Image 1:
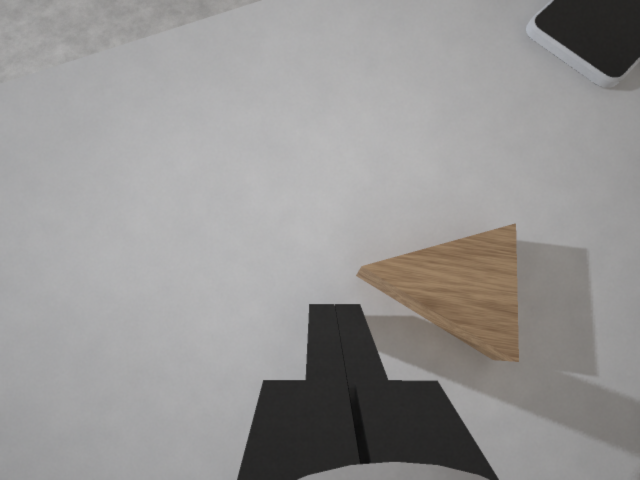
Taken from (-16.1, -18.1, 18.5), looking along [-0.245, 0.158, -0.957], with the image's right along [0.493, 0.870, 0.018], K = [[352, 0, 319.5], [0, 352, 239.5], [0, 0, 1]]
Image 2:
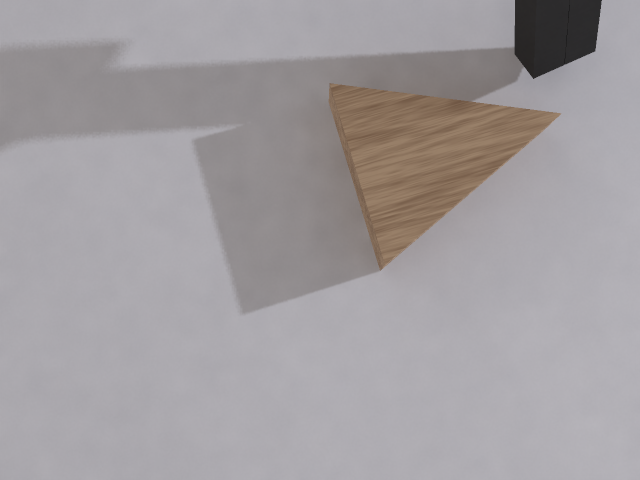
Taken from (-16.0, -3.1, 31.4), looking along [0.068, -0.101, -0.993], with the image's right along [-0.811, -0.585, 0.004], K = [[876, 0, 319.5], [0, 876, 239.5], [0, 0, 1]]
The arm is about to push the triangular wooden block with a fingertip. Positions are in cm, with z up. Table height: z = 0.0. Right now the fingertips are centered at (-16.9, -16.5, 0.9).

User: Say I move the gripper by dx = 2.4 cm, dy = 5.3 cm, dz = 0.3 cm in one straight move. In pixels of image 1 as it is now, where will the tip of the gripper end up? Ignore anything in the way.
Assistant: (453, 305)

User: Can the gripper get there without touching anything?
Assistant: No

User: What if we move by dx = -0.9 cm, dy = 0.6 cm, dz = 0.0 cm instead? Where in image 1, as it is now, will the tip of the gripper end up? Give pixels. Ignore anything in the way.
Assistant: (336, 294)

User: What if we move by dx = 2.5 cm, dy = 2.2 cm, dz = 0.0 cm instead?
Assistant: (400, 338)

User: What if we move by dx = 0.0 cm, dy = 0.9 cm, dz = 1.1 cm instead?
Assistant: (352, 303)
